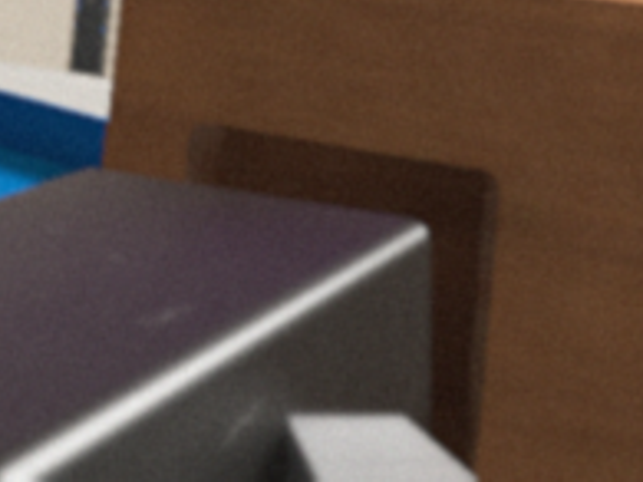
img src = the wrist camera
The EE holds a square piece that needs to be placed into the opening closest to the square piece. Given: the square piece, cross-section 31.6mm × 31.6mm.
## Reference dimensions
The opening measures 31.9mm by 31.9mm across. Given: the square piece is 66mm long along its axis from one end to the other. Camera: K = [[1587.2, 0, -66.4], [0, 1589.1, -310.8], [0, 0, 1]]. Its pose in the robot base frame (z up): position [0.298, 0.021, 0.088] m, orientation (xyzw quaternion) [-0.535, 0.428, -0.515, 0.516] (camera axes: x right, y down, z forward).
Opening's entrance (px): (327, 299)
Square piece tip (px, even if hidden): (245, 383)
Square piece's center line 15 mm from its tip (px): (166, 435)
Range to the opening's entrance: 18.2 cm
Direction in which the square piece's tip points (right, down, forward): [0.56, 0.09, 0.82]
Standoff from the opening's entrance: 36.3 mm
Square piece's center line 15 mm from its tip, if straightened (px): (221, 447)
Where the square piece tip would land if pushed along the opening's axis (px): (284, 272)
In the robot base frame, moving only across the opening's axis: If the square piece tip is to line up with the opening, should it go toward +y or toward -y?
-y
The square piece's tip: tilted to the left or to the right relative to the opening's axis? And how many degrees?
16° right
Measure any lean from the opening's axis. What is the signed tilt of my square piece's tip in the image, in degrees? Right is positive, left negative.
16°
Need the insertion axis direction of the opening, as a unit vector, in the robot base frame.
[0.98, -0.20, 0.00]
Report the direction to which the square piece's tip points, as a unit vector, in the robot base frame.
[0.88, -0.47, 0.02]
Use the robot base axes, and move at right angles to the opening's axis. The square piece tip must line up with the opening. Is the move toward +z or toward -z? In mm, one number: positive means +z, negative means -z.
-1.9
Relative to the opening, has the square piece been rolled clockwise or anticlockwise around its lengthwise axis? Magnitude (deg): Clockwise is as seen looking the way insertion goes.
5° anticlockwise
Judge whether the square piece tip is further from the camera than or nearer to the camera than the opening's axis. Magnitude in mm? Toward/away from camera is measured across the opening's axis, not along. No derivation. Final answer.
1.0 mm nearer
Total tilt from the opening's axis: 17°
